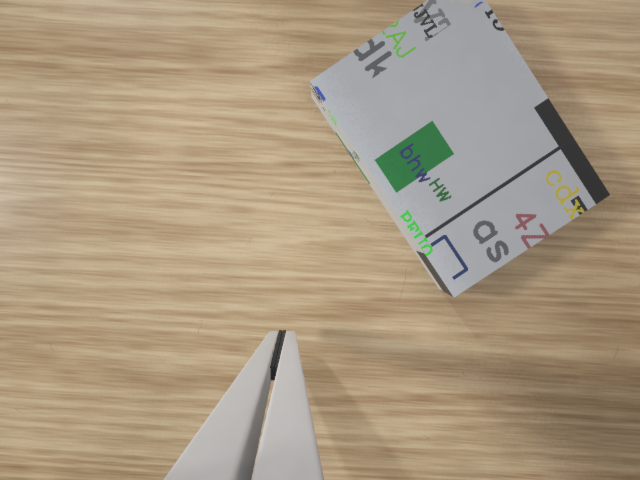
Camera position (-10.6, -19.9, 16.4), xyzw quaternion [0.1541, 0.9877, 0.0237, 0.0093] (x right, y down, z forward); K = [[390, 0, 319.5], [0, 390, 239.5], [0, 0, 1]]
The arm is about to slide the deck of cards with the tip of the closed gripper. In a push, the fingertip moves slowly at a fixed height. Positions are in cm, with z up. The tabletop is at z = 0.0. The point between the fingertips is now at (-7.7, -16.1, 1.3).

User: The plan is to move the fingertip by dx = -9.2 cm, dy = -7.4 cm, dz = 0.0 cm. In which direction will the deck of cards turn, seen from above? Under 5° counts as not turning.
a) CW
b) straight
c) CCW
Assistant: a
